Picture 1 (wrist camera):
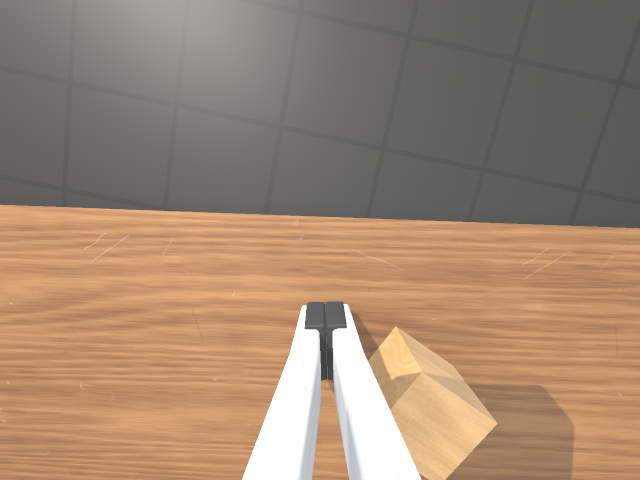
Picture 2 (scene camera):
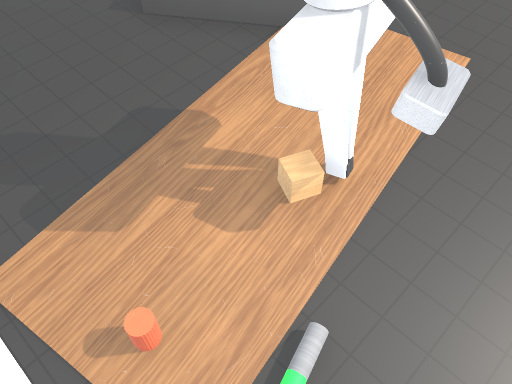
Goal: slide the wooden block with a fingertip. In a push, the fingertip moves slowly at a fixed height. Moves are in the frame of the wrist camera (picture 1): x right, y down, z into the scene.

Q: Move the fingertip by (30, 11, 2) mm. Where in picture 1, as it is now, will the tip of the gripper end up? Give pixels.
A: (395, 352)

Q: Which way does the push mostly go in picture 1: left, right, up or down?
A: right

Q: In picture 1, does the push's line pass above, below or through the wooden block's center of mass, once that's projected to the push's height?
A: Above it

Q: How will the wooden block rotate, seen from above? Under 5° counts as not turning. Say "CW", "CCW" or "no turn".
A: CW
